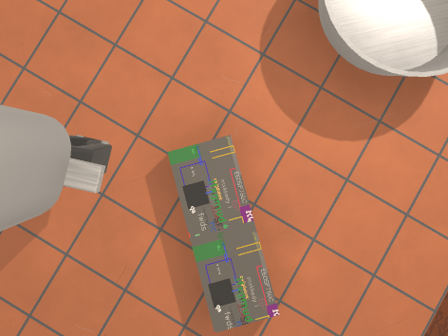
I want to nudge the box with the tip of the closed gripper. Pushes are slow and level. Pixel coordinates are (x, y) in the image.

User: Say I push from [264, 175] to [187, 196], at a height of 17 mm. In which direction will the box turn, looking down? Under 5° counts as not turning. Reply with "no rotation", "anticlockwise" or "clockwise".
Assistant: anticlockwise
